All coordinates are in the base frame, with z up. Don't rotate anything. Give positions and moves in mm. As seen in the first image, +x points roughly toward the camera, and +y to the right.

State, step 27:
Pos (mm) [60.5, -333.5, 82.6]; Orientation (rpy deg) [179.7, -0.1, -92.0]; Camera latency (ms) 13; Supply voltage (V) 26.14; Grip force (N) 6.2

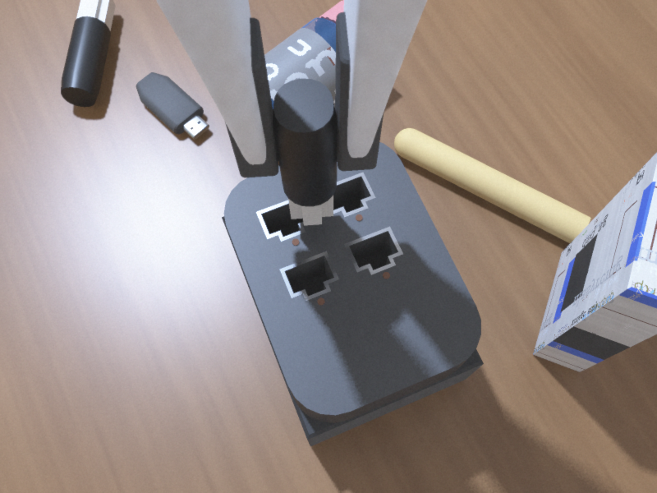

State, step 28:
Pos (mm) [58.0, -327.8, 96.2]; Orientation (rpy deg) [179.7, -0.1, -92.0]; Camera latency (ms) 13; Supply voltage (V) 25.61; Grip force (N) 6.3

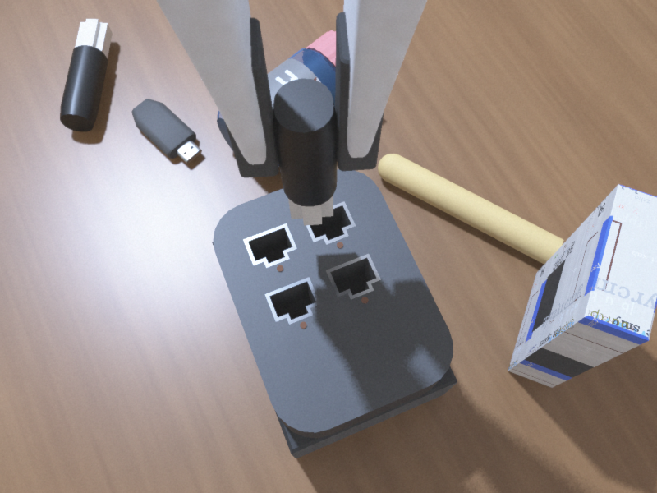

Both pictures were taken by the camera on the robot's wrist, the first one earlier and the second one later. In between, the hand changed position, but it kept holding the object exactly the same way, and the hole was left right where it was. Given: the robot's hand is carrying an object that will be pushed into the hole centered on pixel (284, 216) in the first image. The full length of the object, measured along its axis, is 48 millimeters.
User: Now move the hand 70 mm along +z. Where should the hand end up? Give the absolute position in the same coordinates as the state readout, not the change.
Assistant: [58.0, -327.8, 166.2]

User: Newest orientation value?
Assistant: [179.7, -0.1, -92.0]
